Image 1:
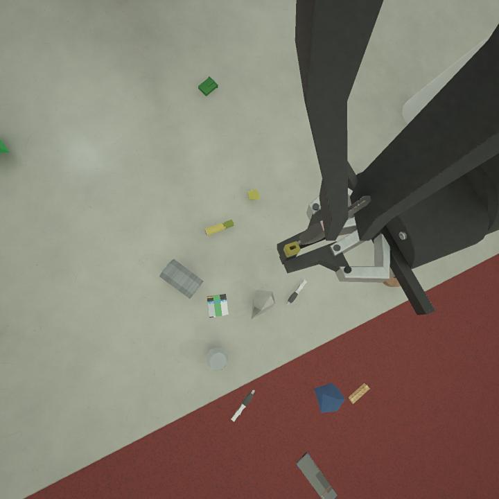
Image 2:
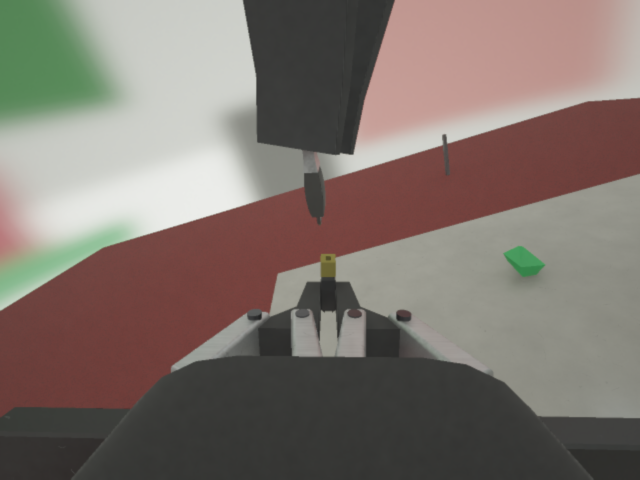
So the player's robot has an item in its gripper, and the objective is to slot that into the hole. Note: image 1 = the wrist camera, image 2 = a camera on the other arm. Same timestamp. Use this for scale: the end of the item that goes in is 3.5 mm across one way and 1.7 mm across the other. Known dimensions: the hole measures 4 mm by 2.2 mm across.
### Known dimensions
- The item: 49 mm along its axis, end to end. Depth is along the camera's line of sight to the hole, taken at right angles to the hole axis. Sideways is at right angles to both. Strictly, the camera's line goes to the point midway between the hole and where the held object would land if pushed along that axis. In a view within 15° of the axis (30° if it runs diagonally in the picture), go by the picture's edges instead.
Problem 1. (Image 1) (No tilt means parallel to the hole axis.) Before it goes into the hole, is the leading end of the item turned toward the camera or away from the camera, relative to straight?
toward

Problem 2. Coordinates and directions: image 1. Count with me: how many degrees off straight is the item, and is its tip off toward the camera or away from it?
13 degrees, toward the camera.

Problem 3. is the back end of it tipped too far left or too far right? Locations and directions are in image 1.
right

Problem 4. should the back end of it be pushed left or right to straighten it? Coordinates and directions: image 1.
left

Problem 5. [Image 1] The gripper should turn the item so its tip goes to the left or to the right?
So the tip goes to the right.

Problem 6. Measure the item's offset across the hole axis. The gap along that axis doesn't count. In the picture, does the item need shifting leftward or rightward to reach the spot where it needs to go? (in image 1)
It needs shifting leftward.

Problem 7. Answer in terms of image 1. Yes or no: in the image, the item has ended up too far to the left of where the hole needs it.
No

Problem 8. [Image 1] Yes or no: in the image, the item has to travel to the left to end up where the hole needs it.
Yes

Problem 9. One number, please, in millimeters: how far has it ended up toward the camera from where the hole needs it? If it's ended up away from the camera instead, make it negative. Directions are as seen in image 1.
+2.8 mm
